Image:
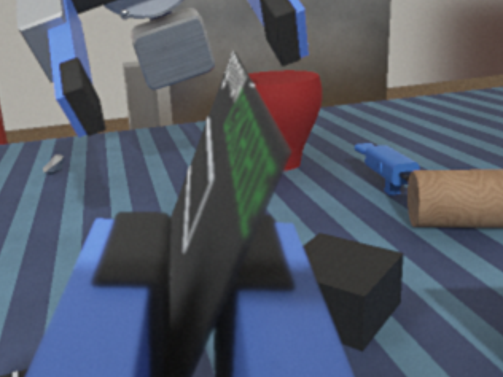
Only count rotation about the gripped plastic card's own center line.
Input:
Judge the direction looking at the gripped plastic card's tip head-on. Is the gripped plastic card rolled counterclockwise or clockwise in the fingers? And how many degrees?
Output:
counterclockwise, 18.5°
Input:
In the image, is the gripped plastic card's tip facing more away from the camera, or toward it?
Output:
away
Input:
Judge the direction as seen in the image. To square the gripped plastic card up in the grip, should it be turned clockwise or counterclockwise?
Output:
counterclockwise
